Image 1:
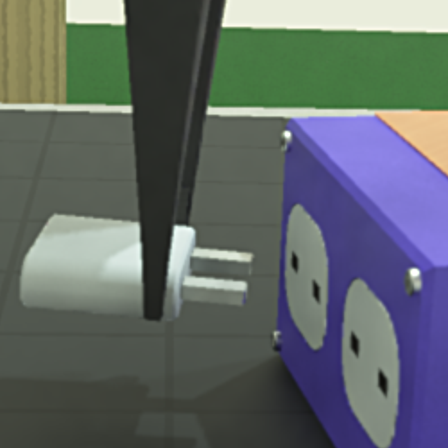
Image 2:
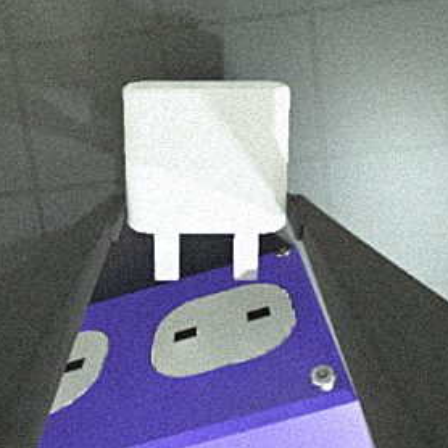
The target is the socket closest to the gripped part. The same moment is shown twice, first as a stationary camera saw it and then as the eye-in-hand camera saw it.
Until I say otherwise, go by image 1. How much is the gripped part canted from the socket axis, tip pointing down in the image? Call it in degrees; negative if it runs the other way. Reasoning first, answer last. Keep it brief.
Tip at (249, 278)
50 mm back along its center line: (58, 260)
If it were straight, that would be at (55, 288)
The difference has a component of 28.2 px up in the image
At about 3.9 px/mm, that's 28.2 / 3.9 = 7.2 mm
Its tail end leans asin(7.2 / 50) = 8° that way, so its tip points down in the image
So: 8
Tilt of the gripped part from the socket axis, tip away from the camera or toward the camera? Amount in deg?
toward, 15 degrees
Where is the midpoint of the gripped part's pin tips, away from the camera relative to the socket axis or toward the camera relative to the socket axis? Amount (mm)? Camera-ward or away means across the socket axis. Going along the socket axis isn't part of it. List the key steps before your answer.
Image 1: tip at (249, 278), socket at (305, 276)
Image 2: tip at (206, 277), socket at (221, 324)
Let g be the gap along the axis, d the offset away from image 1's camera, and s the offset downward in image 1
s ≈ -0.1 mm
In image 1 it looks 14.6 mm out along the axis: 0.97 g + 0.26 d = 14.6
In image 2 it looks 0.0 mm across the axis (right is positive): 0.98 d - 0.2 s = 0.0
Solving: g = 15.1 mm, d = 0.0 mm
So: 0.0 mm
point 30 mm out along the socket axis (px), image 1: (193, 281)
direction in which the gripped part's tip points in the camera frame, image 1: [1.00, 0.10, 0.02]
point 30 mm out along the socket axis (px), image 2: (190, 229)
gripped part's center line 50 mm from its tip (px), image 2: (206, 104)
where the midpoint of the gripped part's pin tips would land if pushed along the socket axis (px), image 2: (221, 324)
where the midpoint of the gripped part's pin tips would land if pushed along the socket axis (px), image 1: (305, 276)
